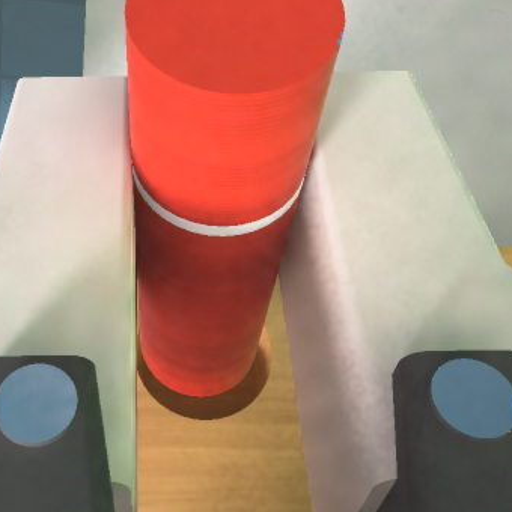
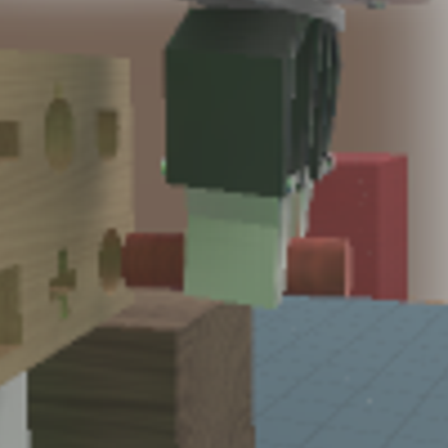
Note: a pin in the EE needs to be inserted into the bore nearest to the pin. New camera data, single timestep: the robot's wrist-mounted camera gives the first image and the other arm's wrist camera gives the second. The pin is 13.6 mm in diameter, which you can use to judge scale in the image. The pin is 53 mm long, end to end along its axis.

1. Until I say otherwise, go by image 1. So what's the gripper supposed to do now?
It's lined up and straight, so push it straight in.
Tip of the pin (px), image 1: (198, 339)
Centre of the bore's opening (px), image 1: (202, 351)
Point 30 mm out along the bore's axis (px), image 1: (218, 228)
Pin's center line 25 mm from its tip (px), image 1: (209, 233)
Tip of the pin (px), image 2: (129, 260)
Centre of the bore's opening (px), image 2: (110, 261)
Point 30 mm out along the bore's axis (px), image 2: (229, 266)
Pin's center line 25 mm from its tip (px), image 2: (228, 264)
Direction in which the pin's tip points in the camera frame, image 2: [-0.94, 0.01, 0.33]
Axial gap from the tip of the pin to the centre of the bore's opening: 5 mm
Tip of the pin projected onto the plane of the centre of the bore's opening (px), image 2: (111, 259)
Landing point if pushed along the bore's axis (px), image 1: (196, 354)
